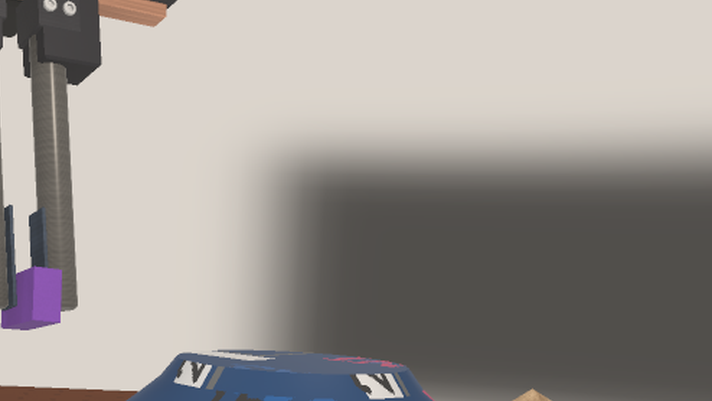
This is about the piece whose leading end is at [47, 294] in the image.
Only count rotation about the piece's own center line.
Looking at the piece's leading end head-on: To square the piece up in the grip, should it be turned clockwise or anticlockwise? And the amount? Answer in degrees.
anticlockwise, 4.3°
